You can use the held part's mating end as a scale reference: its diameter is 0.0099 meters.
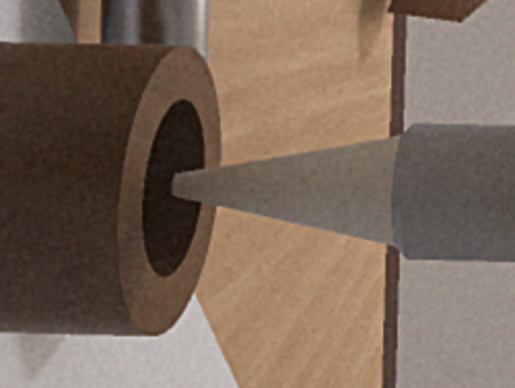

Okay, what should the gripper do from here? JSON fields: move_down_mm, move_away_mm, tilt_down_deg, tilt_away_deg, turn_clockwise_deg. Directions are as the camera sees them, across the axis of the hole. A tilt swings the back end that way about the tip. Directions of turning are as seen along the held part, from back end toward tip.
{"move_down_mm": 0.1, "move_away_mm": 0.6, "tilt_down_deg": 0, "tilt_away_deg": 0, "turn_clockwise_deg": 0}
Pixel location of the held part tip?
(175, 184)
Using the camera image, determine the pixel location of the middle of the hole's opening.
(176, 186)
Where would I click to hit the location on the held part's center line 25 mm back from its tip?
(446, 191)
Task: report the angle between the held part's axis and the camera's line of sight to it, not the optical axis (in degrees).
71.0°
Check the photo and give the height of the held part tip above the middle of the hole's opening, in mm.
0.2 mm
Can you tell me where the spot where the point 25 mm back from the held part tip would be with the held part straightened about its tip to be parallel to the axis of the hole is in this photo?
(446, 190)
